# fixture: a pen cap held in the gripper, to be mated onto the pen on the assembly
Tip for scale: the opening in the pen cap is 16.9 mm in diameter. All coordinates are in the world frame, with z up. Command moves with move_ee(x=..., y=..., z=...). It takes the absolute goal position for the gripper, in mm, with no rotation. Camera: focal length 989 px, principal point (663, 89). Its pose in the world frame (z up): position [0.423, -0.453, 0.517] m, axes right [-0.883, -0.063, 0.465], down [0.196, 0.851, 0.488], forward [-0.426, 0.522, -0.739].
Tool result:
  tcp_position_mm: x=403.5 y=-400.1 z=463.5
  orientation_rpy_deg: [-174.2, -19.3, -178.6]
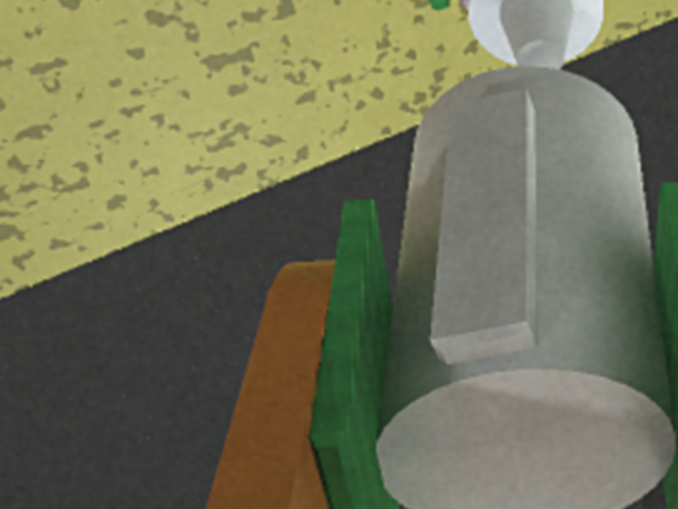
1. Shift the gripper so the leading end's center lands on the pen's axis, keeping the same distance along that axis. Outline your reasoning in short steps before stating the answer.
Now at x=403.5 y=-400.1 z=463.5
Move by x=-1.5 y=-1.3 z=0.7
x: 403.5 - 1.5 = 402.0
y: -400.1 - 1.3 = -401.4
z: 463.5 + 0.7 = 464.2
Final answer: move_ee(x=402.0, y=-401.4, z=464.2)
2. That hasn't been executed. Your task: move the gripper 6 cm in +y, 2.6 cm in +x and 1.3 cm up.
move_ee(x=429.5, y=-340.1, z=476.5)
